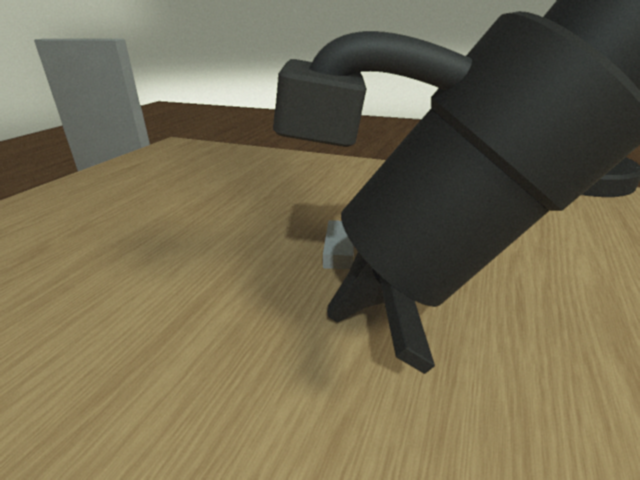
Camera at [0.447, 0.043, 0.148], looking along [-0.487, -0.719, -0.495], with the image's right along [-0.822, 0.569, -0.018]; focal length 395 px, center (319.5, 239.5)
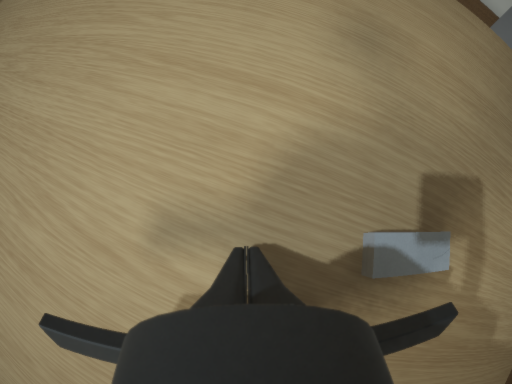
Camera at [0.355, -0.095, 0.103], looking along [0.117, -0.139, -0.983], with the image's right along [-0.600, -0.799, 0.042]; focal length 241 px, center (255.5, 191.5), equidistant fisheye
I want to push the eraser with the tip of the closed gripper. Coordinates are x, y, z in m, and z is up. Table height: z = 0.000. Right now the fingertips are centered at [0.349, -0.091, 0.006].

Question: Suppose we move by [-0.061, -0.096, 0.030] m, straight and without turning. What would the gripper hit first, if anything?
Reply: Nothing

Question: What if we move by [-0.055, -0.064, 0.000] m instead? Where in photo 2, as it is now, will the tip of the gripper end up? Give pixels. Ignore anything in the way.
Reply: [419, 252]
